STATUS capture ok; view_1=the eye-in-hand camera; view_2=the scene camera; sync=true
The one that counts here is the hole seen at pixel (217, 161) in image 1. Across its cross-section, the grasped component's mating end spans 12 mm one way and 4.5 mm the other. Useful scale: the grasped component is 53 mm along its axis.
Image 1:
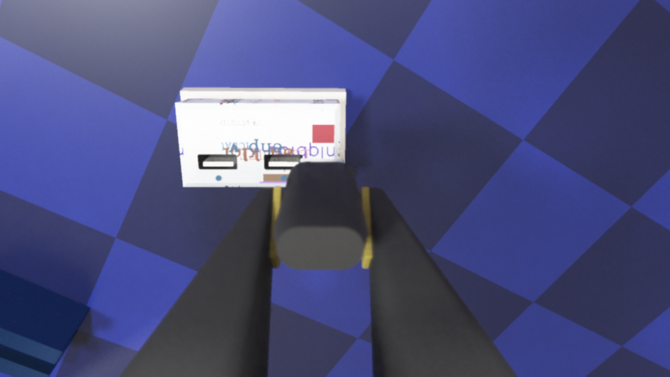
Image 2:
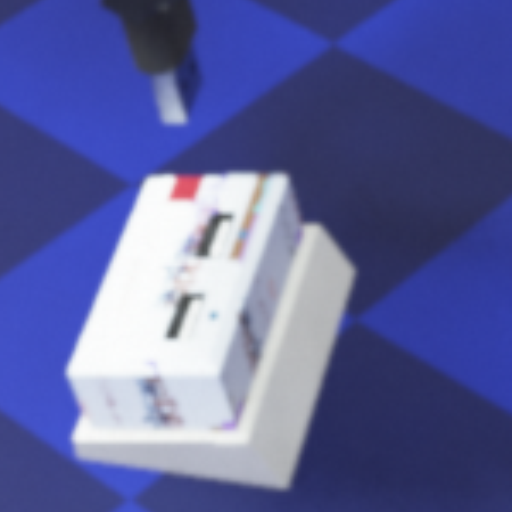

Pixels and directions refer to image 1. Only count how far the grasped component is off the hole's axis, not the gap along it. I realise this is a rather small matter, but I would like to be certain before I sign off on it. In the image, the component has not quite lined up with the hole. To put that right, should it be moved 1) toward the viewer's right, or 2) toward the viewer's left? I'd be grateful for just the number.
2
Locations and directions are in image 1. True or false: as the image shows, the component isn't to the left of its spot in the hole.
True
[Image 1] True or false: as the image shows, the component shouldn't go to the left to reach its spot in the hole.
False
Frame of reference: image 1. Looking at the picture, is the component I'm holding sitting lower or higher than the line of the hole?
higher
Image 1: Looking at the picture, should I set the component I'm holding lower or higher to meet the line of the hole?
lower
